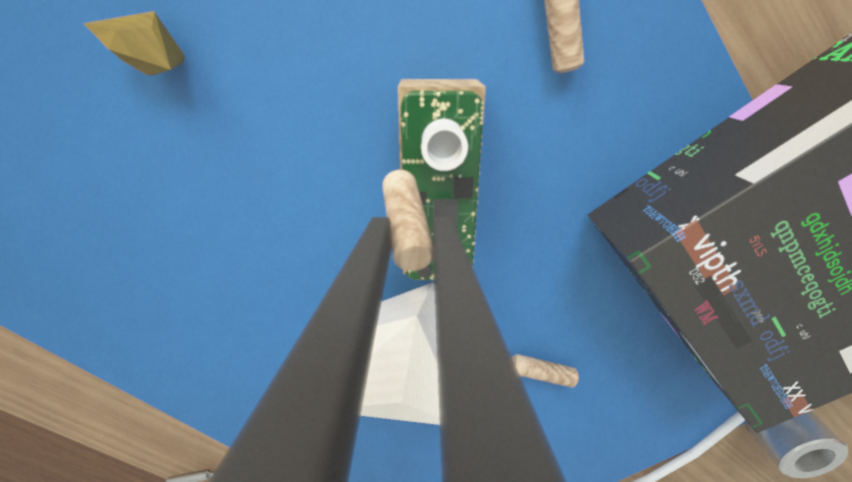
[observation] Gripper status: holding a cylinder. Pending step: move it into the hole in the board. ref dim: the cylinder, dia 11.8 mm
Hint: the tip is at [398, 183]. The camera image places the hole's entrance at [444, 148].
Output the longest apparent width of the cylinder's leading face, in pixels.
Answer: 25 px
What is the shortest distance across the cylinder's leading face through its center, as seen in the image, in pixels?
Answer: 22 px
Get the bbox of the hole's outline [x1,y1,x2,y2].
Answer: [427, 130, 462, 165]
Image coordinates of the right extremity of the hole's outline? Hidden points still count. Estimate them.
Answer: [462, 148]
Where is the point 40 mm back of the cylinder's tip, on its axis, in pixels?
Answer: [414, 257]
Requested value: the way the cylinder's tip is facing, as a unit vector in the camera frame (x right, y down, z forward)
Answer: [-0.16, -0.63, 0.76]
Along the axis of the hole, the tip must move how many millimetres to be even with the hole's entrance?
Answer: Hard to tell from nearly end-on: probably 0 to 13 mm. A side view would settle it.
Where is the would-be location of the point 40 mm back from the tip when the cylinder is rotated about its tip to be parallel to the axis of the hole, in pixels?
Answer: [390, 234]
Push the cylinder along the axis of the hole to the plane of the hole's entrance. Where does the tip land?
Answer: [399, 181]
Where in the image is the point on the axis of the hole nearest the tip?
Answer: [444, 149]
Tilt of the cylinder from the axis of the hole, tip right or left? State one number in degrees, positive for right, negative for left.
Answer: -9
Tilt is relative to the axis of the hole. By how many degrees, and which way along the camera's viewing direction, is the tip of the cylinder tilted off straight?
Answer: 11° toward the camera
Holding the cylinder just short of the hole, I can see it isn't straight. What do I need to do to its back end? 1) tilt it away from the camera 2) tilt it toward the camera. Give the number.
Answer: 2
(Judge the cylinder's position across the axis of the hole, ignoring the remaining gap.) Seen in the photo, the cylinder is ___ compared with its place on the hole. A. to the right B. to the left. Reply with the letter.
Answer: B
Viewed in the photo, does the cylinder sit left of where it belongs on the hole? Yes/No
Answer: Yes
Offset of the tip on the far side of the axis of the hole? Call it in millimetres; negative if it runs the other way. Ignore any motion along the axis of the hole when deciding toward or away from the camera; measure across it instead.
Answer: 12.5
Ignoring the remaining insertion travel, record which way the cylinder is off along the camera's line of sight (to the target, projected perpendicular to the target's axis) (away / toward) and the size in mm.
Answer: Away, 12.5 mm
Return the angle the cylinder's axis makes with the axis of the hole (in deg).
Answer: 15°
